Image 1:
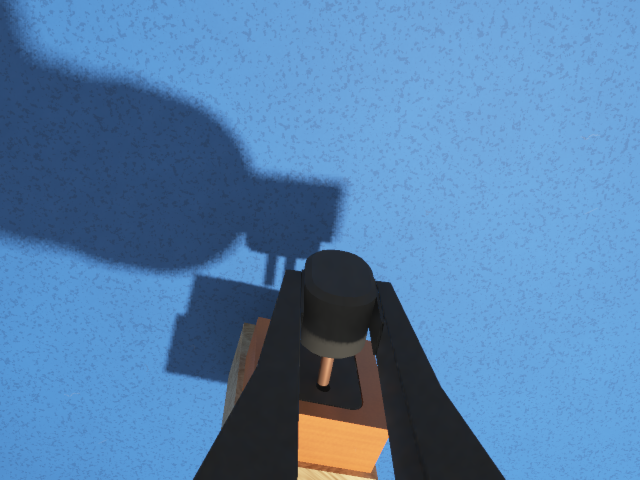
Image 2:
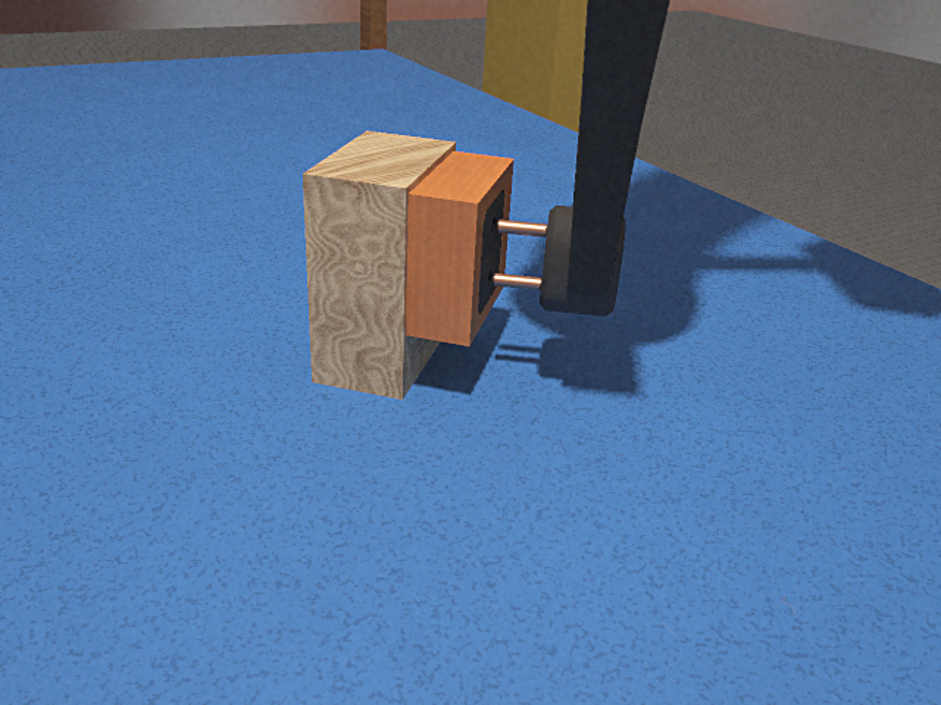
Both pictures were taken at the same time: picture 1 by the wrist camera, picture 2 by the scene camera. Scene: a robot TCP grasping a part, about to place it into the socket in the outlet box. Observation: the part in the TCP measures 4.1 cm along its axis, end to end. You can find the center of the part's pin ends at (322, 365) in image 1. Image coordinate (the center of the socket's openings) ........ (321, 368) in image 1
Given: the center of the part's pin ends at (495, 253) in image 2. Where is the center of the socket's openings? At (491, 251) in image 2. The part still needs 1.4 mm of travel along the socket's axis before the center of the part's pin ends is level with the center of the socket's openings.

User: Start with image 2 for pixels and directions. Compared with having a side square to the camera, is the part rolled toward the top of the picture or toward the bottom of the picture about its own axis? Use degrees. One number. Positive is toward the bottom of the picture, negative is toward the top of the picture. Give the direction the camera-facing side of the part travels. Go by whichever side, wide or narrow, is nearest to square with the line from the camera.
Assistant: 20.5

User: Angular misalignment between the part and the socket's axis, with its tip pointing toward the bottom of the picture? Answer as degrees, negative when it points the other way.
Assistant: 3.0

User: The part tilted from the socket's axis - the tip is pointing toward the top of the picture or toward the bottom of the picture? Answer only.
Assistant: down

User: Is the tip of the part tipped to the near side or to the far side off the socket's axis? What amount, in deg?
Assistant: 7.5° to the near side

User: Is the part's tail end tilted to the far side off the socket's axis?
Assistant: yes

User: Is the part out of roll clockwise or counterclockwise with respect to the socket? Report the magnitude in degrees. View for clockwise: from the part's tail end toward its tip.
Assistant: 2.2° clockwise
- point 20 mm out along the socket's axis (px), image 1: (337, 326)
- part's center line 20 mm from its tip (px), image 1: (330, 321)
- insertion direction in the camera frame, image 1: [-0.29, 0.86, 0.43]
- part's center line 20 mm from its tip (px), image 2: (555, 259)
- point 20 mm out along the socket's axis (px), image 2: (550, 260)
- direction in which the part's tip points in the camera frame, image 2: [-0.99, -0.11, 0.08]
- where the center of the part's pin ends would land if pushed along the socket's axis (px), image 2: (491, 252)
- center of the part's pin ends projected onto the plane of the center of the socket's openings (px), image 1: (321, 367)
